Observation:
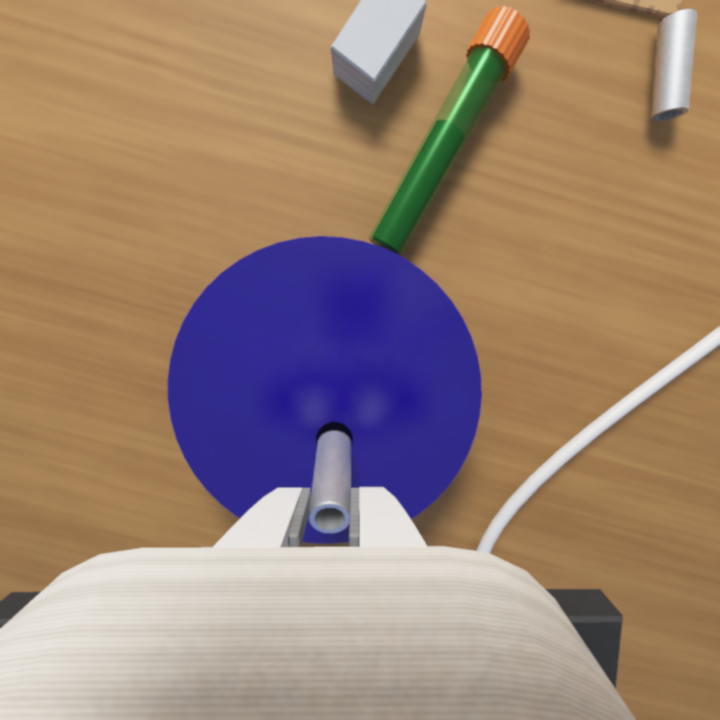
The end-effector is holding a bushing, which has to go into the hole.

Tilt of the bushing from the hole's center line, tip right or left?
Left
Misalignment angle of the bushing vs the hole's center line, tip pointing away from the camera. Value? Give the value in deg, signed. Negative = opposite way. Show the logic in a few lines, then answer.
Tip at x=334, y=444
30 mm back along its center line: x=330, y=514
If it were straight, that would be at x=327, y=485
The difference has a component of 30.4 px away from the camera
At about 3.63 px/mm, that's 30.4 / 3.63 = 8.4 mm
Its rear end leans asin(8.4 / 30) = 16° that way, so its tip points toward the camera
Final answer: -16
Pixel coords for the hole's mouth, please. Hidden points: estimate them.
x=334, y=439
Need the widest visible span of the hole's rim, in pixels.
37
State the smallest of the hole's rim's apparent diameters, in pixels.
36
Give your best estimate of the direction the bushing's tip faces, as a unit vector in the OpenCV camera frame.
[-0.02, -0.41, 0.91]
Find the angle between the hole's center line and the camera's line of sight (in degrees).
20
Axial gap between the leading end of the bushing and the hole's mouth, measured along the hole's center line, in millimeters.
4.9 mm
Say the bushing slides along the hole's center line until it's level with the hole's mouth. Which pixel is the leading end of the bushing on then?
x=335, y=439
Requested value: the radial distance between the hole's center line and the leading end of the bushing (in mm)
0.3
